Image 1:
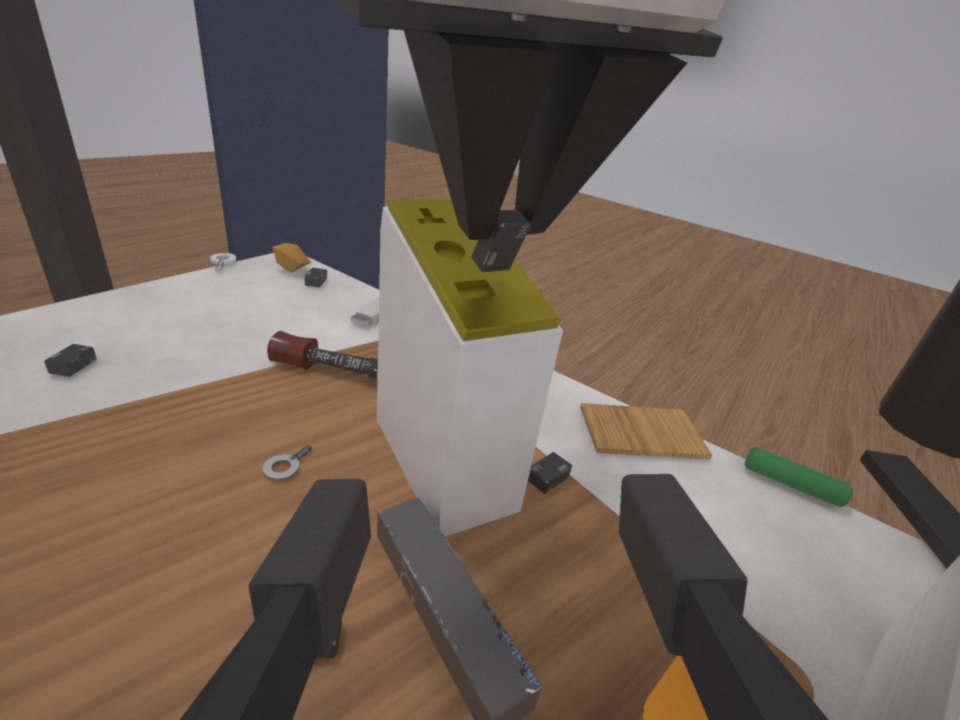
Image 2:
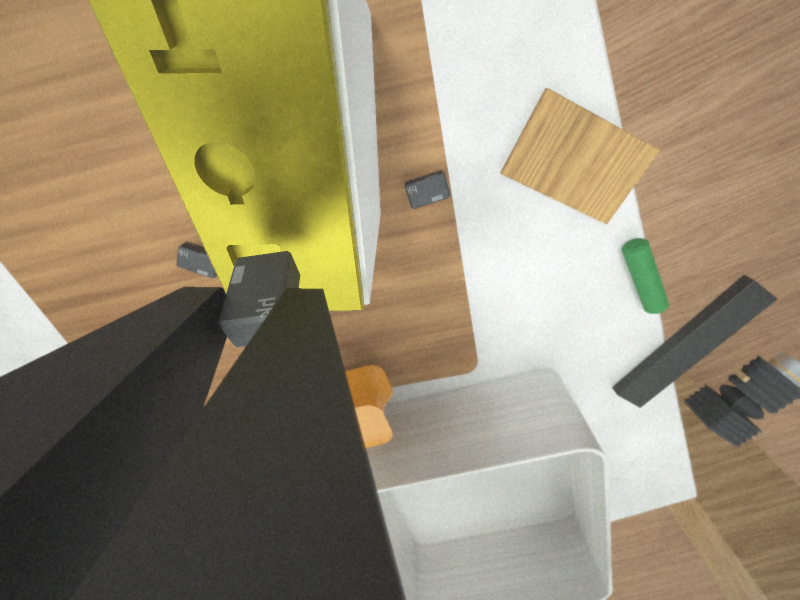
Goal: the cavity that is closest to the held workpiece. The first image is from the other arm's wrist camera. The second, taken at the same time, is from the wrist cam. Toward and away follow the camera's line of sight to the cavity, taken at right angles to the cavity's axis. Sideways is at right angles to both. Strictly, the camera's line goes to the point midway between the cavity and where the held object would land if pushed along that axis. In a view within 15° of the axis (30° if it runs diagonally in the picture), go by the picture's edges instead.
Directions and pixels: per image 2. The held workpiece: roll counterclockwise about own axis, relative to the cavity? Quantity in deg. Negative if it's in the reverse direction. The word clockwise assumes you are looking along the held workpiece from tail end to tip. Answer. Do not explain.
5
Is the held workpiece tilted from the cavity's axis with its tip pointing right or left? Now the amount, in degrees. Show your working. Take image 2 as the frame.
Tip at (269, 265)
20 mm back along its center line: (257, 325)
If it were straight, that would be at (248, 322)
The difference has a component of 9.7 px right
At about 4.72 px/mm, that's 9.7 / 4.72 = 2.1 mm
Its tail end leans asin(2.1 / 20) = 6° that way, so its tip points left
Answer: left, 6°
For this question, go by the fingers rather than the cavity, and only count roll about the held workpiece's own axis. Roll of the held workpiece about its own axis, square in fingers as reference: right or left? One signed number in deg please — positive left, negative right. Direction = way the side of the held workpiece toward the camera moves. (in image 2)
5
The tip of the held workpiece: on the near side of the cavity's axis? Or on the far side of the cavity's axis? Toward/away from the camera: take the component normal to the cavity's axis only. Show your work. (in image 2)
Image 2: tip at (269, 265), cavity at (257, 259)
Image 1: tip at (489, 264), cavity at (475, 288)
Let g be the gap along the axis, d the offset away from image 2's camera, and s the offset to the right in image 2
s ≈ 3.4 mm
In image 2 it looks 0.3 mm out along the axis: 0.67 g + 0.74 d - 0.02 s = 0.3
In image 1 it looks 10.6 mm out along the axis: 0.81 g - 0.58 d + 0.04 s = 10.6
Solving: g = 8.1 mm, d = -6.8 mm
Answer: near side
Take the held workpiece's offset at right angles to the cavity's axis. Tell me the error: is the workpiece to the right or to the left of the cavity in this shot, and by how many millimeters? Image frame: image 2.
To the right, 3.4 millimeters
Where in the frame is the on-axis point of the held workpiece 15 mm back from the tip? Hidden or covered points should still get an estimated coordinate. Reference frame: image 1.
(503, 233)
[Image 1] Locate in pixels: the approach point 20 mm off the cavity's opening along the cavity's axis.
(487, 245)
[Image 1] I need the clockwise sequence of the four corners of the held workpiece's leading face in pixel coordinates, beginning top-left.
(472, 259), (497, 257), (507, 270), (481, 272)
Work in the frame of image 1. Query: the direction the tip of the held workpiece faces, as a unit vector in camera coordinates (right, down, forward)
[-0.33, 0.65, 0.69]
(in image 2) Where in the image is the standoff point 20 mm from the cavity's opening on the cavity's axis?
(236, 310)
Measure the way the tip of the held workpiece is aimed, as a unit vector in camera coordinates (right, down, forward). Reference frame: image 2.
[-0.11, -0.75, 0.66]
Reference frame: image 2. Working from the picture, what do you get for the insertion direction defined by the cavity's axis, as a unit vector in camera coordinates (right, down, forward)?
[-0.03, -0.70, 0.71]
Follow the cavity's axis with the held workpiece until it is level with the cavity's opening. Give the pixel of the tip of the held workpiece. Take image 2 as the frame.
(276, 247)
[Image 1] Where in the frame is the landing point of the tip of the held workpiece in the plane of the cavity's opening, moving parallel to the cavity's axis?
(484, 281)
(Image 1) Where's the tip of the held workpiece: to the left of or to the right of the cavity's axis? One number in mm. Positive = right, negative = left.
2.9
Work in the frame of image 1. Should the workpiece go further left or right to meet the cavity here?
left
